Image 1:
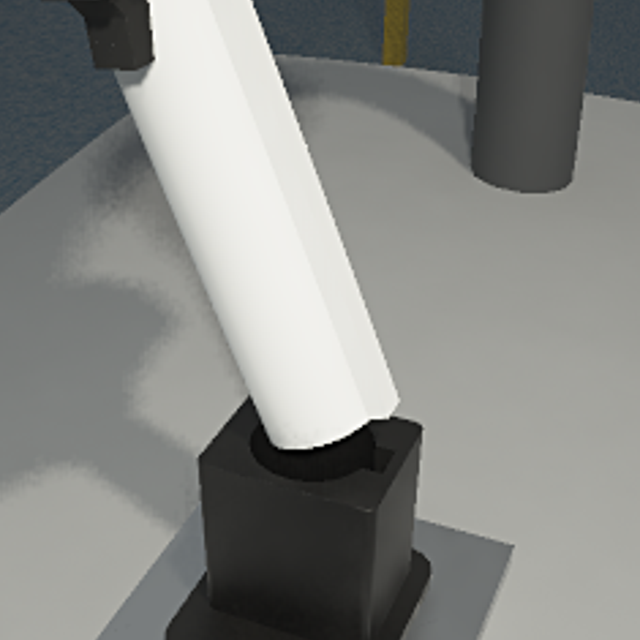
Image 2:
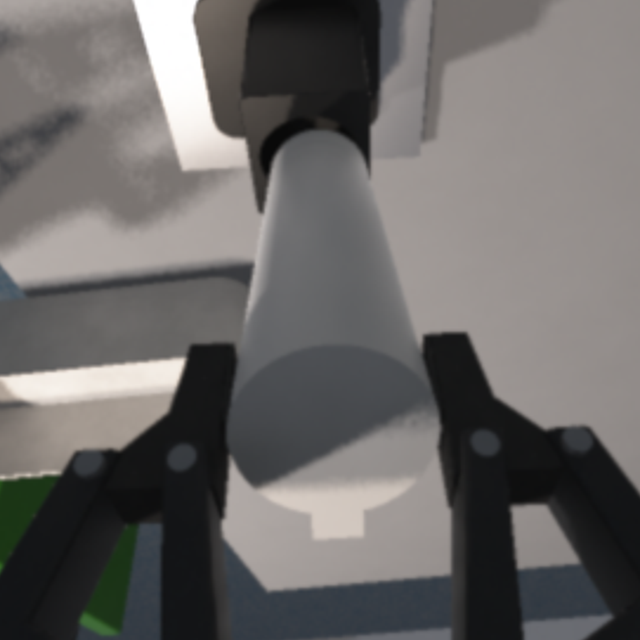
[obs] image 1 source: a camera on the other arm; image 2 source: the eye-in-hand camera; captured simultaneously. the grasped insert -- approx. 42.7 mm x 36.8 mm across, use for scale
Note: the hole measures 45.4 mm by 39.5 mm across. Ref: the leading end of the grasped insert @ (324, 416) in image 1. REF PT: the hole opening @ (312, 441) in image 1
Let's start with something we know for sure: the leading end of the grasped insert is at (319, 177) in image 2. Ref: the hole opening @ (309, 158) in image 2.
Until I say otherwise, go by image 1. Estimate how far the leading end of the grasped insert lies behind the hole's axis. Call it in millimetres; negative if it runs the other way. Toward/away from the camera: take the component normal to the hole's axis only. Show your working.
Image 1: tip at (324, 416), hole at (312, 441)
Image 2: tip at (319, 177), hole at (309, 158)
Let g be the gap along the axis, d the offset away from image 1's camera, and s the offset to the right in image 1
s ≈ 3.7 mm
In image 1 it looks 7.9 mm out along the axis: 0.79 g + 0.61 d = 7.9
In image 2 it looks 3.5 mm across the axis (right is positive): 0.91 d + 0.42 s = 3.5
Solving: g = 8.3 mm, d = 2.1 mm
Final answer: 2.1
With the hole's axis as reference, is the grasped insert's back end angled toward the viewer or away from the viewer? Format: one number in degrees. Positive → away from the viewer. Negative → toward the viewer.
10
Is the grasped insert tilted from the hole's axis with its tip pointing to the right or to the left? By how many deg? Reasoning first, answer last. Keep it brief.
Tip at (324, 416)
50 mm back along its center line: (266, 272)
If it were straight, that would be at (327, 274)
The difference has a component of 61.7 px to the left
At about 3.48 px/mm, that's 61.7 / 3.48 = 17.7 mm
Its back end leans asin(17.7 / 50) = 21° that way, so its tip points to the right
Final answer: 21 deg right
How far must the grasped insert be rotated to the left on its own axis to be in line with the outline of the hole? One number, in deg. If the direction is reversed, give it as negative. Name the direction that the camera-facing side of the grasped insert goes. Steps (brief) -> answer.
Across its tip, its midline runs from (268, 422) to (385, 410)
Matched to the hole, that would run from (267, 423) to (385, 409)
So it's rolled about 1° to the left
Final answer: -1
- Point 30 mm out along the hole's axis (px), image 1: (313, 361)
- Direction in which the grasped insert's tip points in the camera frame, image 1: [0.32, 0.81, 0.49]
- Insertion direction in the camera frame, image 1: [-0.04, 0.76, 0.64]
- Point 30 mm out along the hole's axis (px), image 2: (311, 212)
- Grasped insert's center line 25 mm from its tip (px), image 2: (320, 199)
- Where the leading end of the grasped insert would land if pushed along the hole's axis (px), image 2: (318, 163)
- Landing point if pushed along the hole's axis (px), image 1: (324, 437)
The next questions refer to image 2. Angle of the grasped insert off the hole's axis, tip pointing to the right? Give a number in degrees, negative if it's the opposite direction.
0
